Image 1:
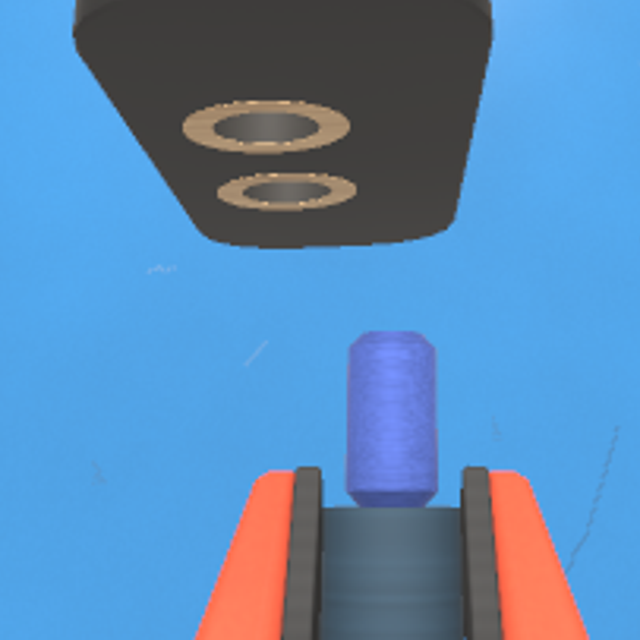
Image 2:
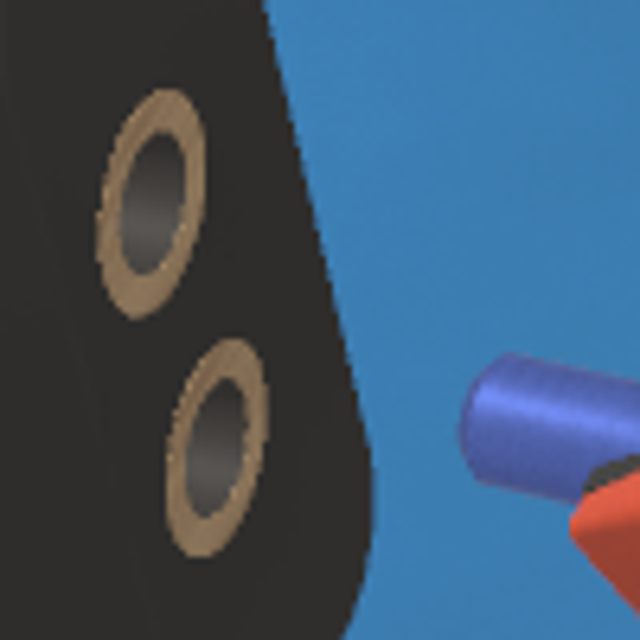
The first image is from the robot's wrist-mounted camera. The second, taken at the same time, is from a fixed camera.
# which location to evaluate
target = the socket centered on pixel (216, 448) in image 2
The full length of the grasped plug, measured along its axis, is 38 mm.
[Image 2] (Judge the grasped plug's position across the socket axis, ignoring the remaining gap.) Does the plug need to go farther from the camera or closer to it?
Closer to the camera, by 8.8 mm.

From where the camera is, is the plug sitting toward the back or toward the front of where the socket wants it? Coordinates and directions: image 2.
back
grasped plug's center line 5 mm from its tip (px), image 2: (554, 431)
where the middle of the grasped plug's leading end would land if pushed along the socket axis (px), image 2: (289, 380)
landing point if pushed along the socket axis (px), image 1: (386, 196)
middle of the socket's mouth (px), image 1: (287, 192)
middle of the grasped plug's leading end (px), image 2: (479, 414)
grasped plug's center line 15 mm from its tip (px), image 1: (391, 520)
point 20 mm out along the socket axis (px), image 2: (522, 504)
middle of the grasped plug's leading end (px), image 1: (391, 334)
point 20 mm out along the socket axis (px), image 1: (286, 423)

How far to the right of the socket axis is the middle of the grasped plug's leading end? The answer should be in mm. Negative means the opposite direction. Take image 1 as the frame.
9.5

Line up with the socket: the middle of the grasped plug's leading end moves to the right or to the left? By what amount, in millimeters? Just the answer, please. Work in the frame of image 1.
left, 9.5 mm

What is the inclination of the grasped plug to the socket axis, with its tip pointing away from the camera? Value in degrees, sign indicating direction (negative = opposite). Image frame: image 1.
-1
